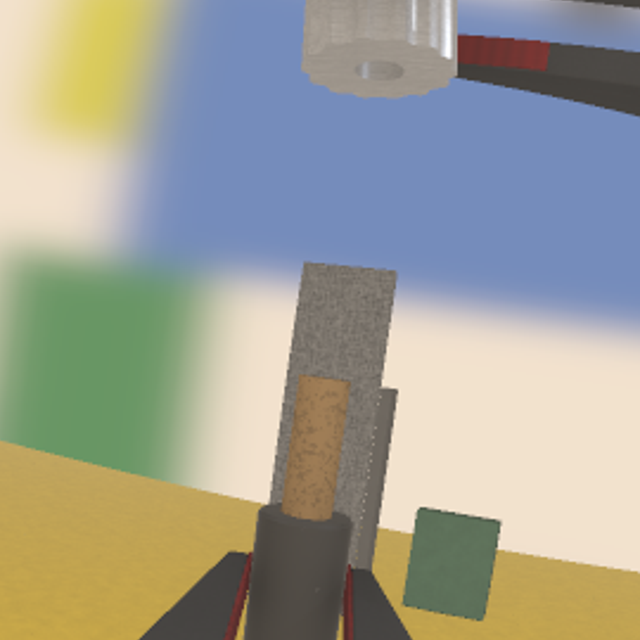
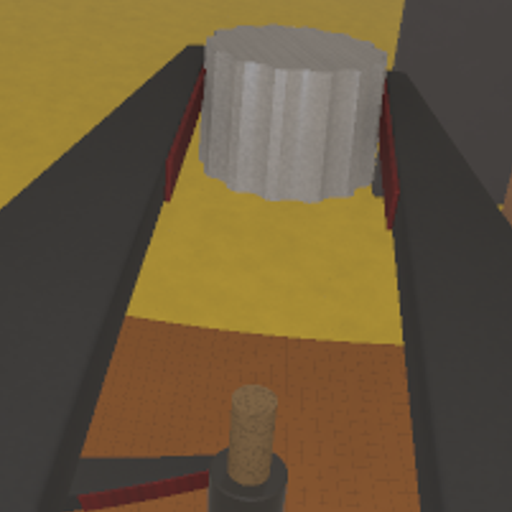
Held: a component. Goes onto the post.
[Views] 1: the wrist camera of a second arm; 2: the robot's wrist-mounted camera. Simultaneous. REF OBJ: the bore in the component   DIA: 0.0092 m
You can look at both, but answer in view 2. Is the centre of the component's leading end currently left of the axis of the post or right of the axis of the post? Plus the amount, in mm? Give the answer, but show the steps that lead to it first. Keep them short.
Leading end at [286, 165], post at [254, 399]
Gap along the axis ≈ 56.2 mm
Pushed straight on, it lands at [261, 403]
Its miss has a component of 7.5 px right
Scale that way ≈ 5.19 px/mm
Offset = 7.5 / 5.19 = 1.4 mm
Answer: 1.4 mm right
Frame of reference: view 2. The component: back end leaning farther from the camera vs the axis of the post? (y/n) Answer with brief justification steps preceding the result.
If it were straight, the component would be seen about 61° from end-on
It's seen about 67° from end-on
Its back end leans 67 - 61 = 6° farther from the camera, so its leading end points closer to the camera
Answer: yes
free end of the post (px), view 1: [325, 378]
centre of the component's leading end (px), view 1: [379, 71]
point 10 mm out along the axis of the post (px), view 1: [333, 319]
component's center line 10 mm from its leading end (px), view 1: [381, 23]
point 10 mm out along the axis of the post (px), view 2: [257, 365]
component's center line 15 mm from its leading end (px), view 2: [294, 77]
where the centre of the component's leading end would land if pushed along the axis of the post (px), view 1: [333, 379]
